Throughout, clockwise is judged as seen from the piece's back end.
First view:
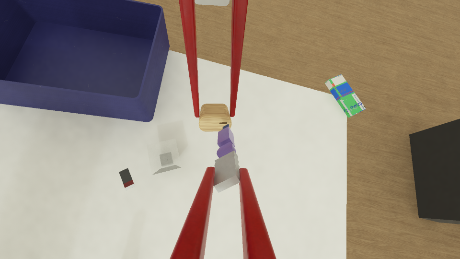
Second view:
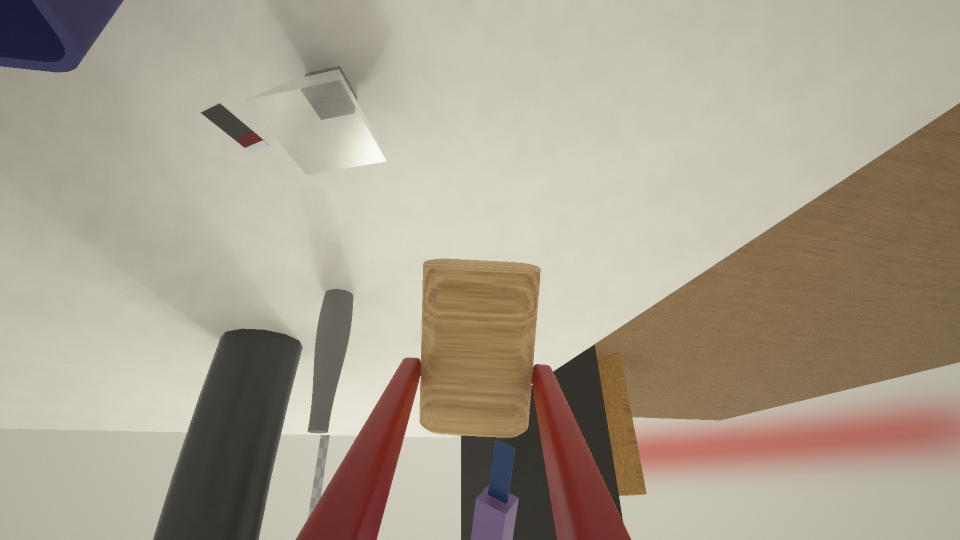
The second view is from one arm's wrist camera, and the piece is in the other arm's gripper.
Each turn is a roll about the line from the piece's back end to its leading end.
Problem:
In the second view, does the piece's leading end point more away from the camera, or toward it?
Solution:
Toward
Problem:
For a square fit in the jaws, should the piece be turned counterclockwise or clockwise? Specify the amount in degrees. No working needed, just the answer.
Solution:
Clockwise, 32°
